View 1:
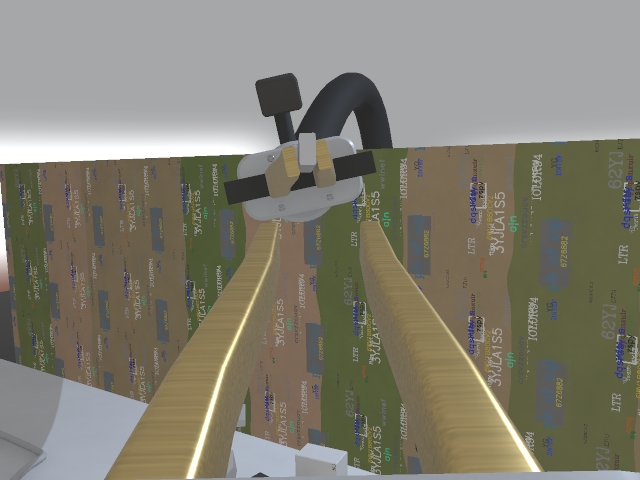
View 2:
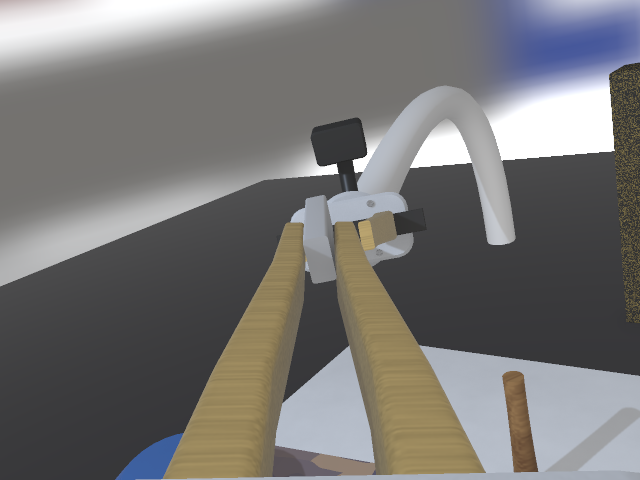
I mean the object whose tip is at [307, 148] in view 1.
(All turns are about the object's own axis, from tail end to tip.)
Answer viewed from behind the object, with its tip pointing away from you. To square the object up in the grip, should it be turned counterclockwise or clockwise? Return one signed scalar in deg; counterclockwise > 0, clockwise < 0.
-11
